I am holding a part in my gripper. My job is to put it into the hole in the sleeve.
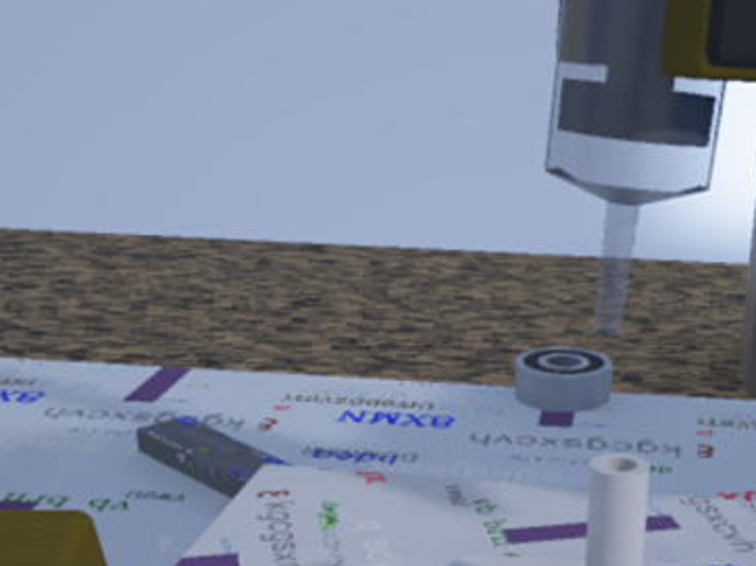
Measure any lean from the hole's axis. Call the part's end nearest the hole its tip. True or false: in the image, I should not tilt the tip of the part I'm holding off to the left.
True
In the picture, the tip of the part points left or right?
left
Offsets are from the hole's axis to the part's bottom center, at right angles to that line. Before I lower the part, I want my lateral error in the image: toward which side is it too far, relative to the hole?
The left.
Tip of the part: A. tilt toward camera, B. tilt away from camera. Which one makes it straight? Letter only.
B
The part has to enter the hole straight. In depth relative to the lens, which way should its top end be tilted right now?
Toward the lens
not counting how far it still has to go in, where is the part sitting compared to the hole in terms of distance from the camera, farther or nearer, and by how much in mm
nearer, 1.7 mm
